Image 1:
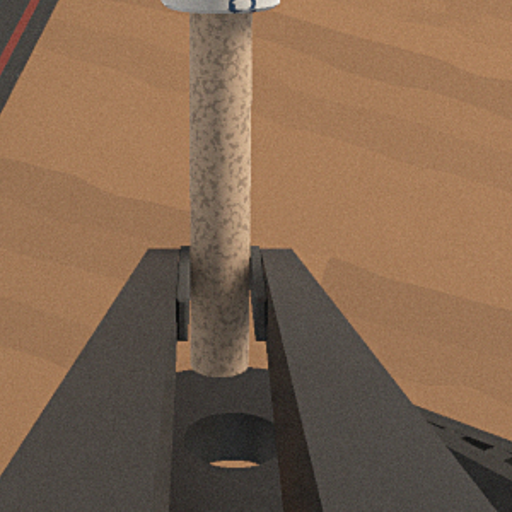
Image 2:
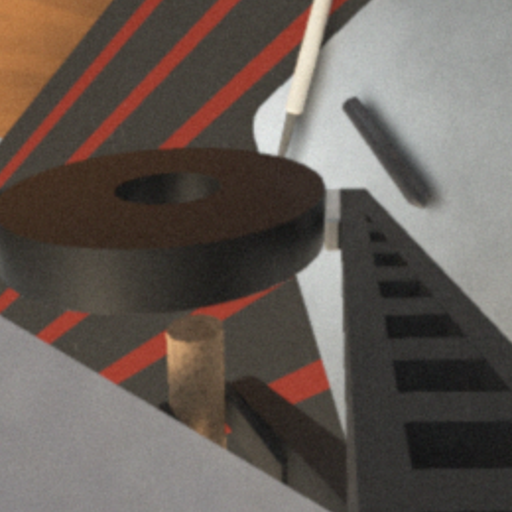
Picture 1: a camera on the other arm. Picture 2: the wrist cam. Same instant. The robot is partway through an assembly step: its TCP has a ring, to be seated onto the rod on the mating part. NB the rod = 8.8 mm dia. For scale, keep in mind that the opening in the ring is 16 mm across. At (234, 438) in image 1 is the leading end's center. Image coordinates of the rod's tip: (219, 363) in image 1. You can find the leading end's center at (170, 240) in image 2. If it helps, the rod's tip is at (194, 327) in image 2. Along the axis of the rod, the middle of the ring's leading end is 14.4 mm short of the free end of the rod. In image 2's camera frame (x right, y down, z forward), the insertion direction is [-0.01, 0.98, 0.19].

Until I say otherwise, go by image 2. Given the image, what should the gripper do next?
Shift the ring 3.2 mm right. Then slide it straight on.
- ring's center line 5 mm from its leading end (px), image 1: (234, 467)
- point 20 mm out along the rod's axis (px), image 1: (219, 480)
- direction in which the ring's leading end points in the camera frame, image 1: [0.00, -0.97, -0.24]
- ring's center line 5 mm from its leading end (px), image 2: (169, 210)
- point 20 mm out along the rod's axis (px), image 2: (190, 208)
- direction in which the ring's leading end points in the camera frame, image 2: [-0.01, 0.98, 0.19]
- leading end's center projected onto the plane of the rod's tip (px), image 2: (174, 324)
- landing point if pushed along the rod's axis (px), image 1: (234, 355)
